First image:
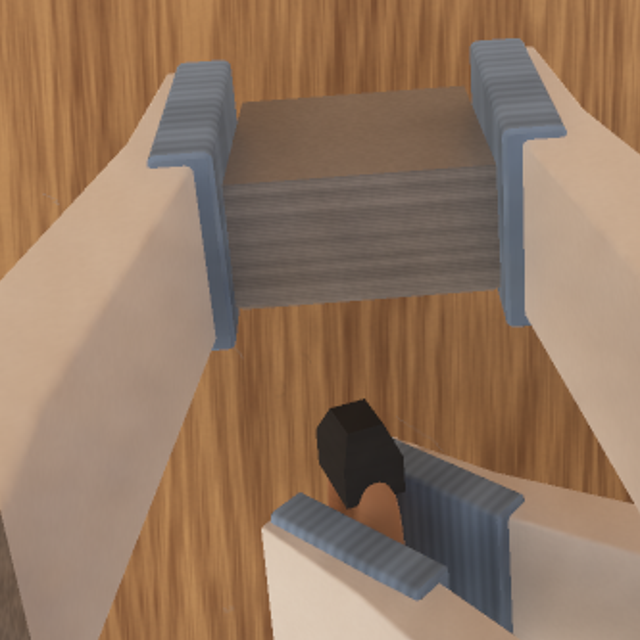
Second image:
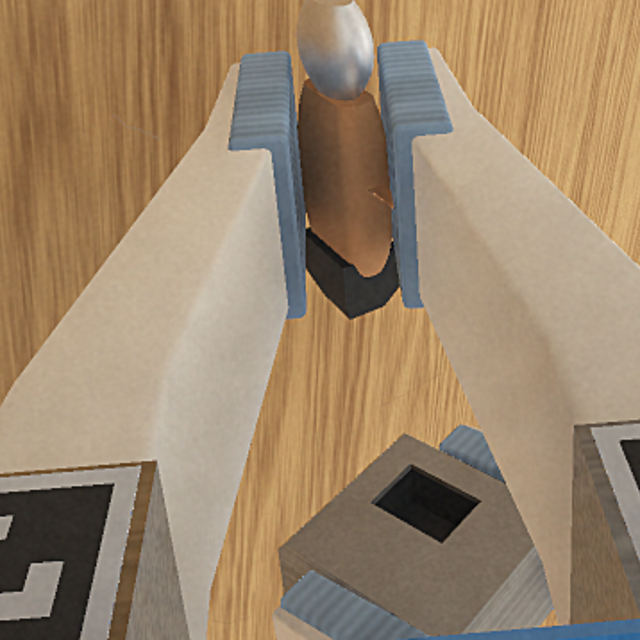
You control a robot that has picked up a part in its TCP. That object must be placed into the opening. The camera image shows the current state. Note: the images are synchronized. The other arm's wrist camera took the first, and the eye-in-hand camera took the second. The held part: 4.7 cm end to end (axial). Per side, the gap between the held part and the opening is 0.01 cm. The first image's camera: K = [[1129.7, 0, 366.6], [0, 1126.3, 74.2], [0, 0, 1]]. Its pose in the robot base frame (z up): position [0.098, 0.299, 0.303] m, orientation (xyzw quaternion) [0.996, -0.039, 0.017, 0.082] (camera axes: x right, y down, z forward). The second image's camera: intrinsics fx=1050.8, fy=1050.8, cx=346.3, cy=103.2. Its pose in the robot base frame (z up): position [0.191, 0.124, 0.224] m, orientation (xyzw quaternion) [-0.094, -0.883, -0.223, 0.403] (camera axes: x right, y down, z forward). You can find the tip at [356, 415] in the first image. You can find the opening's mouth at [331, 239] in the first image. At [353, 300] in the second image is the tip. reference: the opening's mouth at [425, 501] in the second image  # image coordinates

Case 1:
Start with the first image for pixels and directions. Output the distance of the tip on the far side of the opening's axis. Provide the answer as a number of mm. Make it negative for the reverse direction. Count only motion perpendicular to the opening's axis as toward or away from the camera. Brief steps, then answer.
The first image: tip at [356, 415], opening at [331, 239]
The second image: tip at [353, 300], opening at [425, 501]
Let g be the gap along the axis, d the offset away from the first image's camera, and s the offset to the right in the first image
s ≈ 1.4 mm
In the first image it looks 26.3 mm out along the axis: 0.91 g - 0.41 d = 26.3
In the second image it looks 27.8 mm out along the axis: 0.71 g + 0.45 d - 0.53 s = 27.8
Solving: g = 33.6 mm, d = 10.4 mm
Answer: 10.4
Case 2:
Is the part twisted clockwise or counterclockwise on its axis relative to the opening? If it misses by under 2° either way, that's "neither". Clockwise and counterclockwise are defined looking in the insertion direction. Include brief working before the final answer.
Across its tip, its midline runs from [338, 420] to [373, 411]
Matched to the opening, that would run from [337, 417] to [375, 414]
So it's rolled about 20° clockwise
Answer: Clockwise
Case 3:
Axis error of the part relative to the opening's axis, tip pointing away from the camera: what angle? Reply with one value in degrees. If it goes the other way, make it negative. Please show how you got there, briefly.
Tip at [356, 415]
10 mm back along its center line: [361, 473]
If it were straight, that would be at [361, 473]
The difference has a component of 0.3 px toward the camera
At about 4.06 px/mm, that's 0.3 / 4.06 = 0.1 mm
Its rear end leans asin(0.1 / 10) = 1° that way, so its tip points away from the camera
Answer: 1
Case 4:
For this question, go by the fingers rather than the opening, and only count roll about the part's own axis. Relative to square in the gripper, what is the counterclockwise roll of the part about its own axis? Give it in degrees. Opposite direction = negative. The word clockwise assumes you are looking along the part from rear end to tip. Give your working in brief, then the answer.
Across its tip, its midline runs from [338, 420] to [373, 411]
Square in the fingers, that would run from [343, 424] to [368, 407]
So it's rolled about 28° counterclockwise
Answer: 28
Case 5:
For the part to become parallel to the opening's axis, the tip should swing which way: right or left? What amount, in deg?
0°
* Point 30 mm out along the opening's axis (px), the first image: [348, 436]
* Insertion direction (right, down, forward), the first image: [-0.07, -0.96, -0.28]
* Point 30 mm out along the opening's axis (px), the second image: [416, 340]
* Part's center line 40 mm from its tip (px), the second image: [334, 45]
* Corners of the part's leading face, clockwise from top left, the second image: [324, 295], [357, 282], [384, 306], [350, 320]
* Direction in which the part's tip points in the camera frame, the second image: [0.07, 0.91, 0.40]
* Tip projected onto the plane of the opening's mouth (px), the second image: [368, 477]
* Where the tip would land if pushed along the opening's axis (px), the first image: [339, 208]
